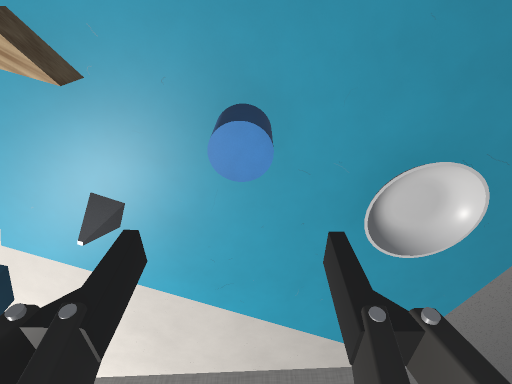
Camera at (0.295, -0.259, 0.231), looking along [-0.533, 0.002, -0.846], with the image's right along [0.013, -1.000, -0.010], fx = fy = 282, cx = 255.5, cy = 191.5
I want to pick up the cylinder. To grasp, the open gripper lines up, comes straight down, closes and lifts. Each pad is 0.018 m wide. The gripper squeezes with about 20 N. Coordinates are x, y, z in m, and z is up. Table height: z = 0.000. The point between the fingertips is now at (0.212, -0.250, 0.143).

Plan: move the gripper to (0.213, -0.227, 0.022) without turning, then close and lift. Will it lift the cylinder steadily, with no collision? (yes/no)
no

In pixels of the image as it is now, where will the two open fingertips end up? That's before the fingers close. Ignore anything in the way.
(167, 138) and (265, 138)

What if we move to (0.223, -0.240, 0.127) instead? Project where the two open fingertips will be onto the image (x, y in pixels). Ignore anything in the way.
(127, 203) and (298, 204)

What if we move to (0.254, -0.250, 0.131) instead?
(132, 141) and (335, 142)
